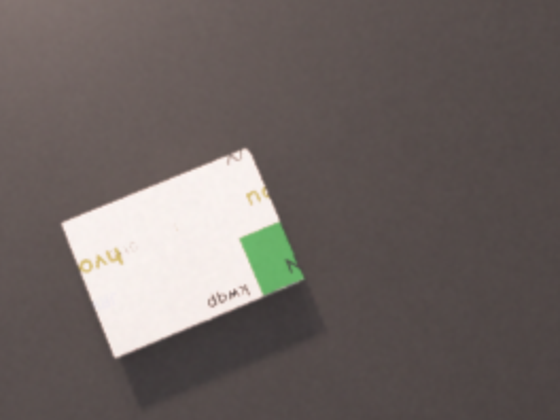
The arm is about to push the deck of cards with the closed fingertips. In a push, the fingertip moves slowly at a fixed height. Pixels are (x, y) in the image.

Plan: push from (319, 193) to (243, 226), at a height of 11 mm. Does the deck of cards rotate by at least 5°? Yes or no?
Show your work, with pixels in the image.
In the image, it goes mostly left.
The center of mass is at (183, 253).
The push's line passes through the center of mass.
Pushing left, through the center of mass, slides it with almost no turn.
Answer: No
